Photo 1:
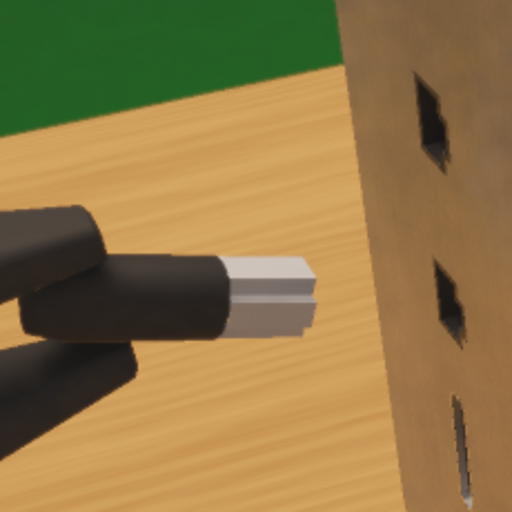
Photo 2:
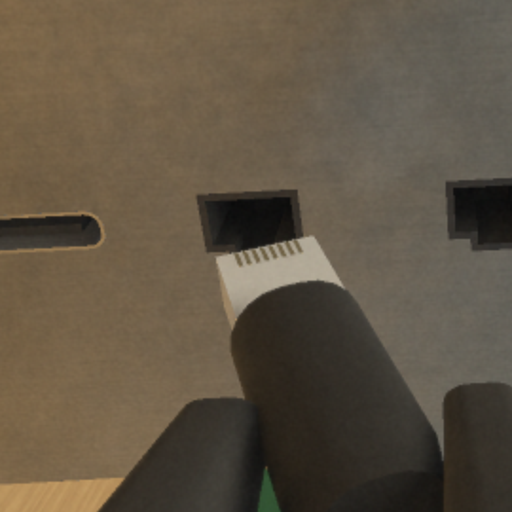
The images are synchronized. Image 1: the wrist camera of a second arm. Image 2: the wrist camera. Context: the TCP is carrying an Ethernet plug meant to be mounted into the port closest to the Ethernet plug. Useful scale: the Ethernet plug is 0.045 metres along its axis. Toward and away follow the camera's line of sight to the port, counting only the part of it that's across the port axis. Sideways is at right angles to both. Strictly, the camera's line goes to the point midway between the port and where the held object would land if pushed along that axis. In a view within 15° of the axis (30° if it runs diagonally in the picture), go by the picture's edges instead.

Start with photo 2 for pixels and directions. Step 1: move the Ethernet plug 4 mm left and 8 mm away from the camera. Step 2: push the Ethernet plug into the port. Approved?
No. Tilt the Ethernet plug's tail end 18° left and 10° away from the camera, pivoting on its tip. Then make that move, and slide it straight in.
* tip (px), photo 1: (303, 297)
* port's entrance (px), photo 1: (447, 303)
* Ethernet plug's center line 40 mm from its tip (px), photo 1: (59, 298)
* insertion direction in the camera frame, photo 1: [0.88, -0.33, 0.35]
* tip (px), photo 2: (268, 269)
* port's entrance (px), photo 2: (251, 221)
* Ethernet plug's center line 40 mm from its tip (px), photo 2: (366, 486)
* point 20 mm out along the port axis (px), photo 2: (222, 295)
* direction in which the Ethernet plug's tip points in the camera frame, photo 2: [-0.38, -0.34, 0.86]
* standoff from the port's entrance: 24 mm
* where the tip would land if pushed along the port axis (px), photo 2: (295, 185)
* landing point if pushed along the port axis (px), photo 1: (431, 254)

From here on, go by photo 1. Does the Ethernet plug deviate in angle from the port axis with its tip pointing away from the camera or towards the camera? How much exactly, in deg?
away, 12°

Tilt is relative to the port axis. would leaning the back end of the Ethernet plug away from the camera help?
yes

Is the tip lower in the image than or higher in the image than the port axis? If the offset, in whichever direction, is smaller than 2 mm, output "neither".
higher

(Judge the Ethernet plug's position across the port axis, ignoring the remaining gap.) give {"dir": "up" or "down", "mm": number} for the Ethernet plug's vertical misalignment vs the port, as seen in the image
{"dir": "up", "mm": 9}
